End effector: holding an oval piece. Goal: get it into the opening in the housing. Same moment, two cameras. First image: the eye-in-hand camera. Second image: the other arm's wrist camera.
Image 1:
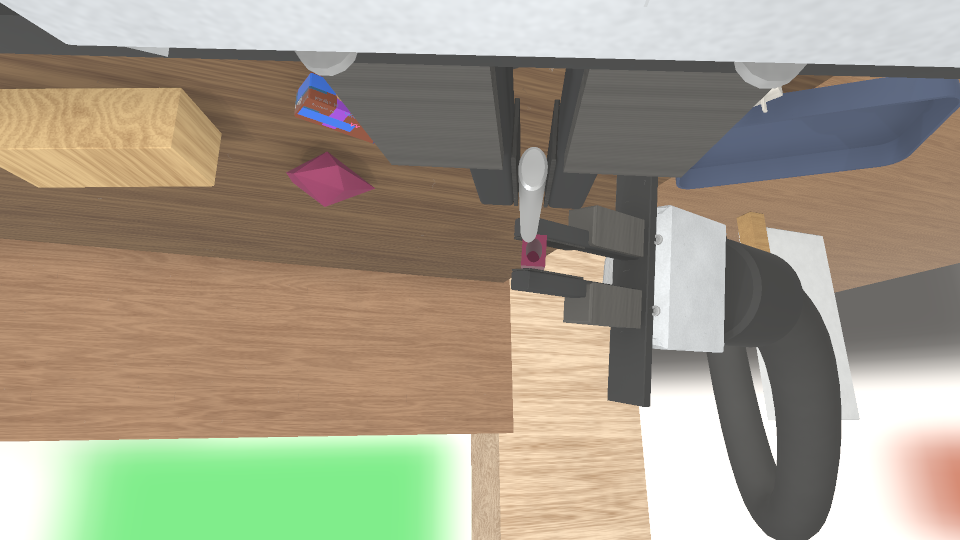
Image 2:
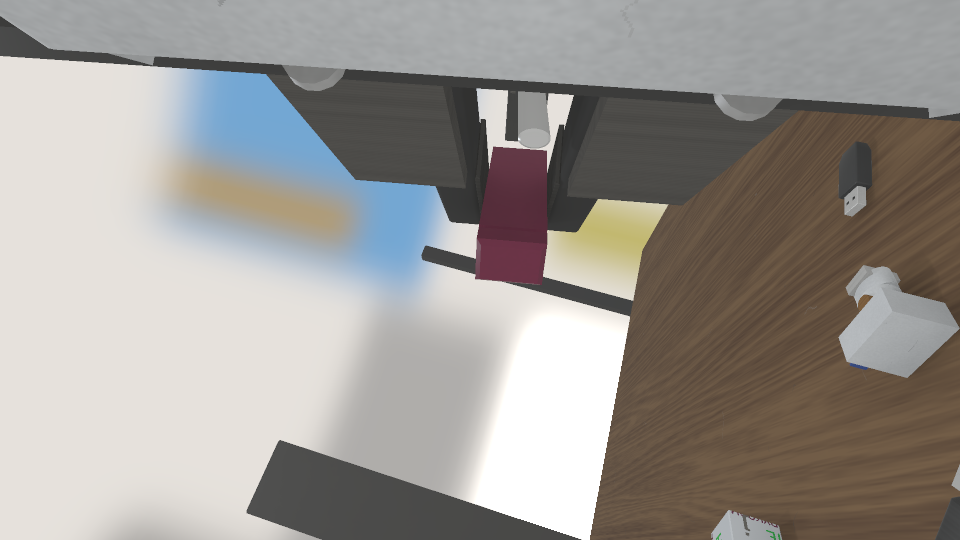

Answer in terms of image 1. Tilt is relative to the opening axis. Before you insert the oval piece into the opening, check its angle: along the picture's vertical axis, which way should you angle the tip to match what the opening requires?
Down
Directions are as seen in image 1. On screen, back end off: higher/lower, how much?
Lower, 2°
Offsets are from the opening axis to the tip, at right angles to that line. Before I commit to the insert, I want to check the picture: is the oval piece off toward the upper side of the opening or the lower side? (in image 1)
It's off toward the upper side in the picture.
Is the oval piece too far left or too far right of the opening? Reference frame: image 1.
left
